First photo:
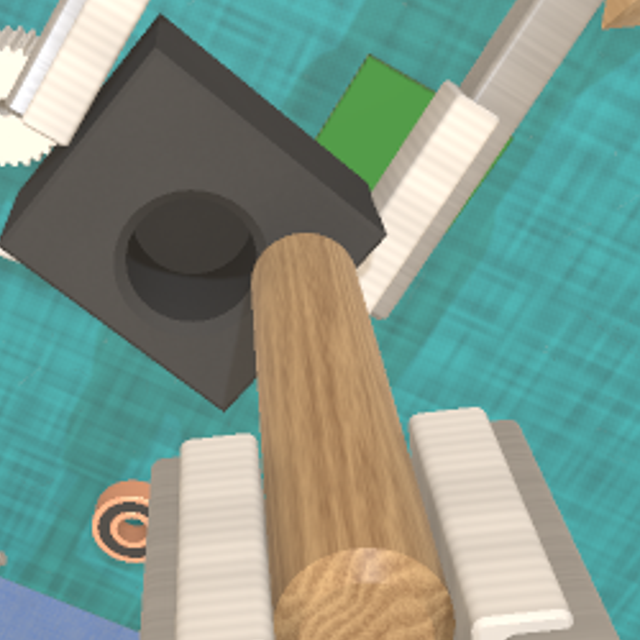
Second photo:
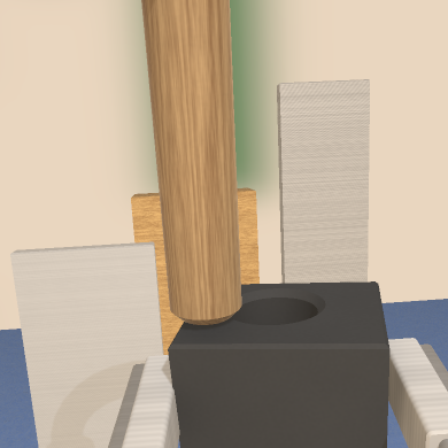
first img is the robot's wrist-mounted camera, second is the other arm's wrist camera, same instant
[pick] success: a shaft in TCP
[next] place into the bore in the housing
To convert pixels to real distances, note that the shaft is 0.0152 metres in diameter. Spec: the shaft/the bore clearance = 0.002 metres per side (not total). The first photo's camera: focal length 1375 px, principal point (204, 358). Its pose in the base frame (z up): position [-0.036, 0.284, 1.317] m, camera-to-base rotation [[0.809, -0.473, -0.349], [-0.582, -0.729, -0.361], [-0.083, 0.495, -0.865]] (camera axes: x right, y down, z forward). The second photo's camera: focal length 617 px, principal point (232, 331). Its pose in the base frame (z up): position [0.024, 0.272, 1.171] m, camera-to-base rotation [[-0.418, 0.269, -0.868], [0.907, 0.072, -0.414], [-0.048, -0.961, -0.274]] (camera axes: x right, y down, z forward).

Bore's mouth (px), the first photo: (191, 265)
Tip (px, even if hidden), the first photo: (303, 279)
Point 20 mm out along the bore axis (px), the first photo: (190, 317)
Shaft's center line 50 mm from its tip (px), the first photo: (328, 425)
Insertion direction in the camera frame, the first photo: [0.00, -0.41, 0.91]
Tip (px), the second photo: (206, 314)
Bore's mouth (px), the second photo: (274, 305)
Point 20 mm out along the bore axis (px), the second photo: (269, 216)
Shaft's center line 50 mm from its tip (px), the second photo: (189, 56)
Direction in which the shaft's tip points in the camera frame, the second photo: [0.04, 0.91, 0.42]
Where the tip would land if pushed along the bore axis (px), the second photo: (207, 321)
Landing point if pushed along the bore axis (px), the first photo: (302, 275)

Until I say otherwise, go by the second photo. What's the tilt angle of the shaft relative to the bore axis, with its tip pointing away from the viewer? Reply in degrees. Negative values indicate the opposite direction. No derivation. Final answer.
1

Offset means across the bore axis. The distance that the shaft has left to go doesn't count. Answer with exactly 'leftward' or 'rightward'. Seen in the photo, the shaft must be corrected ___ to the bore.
rightward

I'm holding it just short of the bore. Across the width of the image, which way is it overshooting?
To the left.

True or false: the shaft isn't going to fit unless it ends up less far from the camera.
False

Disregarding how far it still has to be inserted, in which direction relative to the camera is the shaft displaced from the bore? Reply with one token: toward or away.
toward

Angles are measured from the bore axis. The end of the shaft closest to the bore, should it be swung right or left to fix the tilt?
It should be swung right.

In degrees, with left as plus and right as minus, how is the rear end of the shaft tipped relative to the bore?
-2°
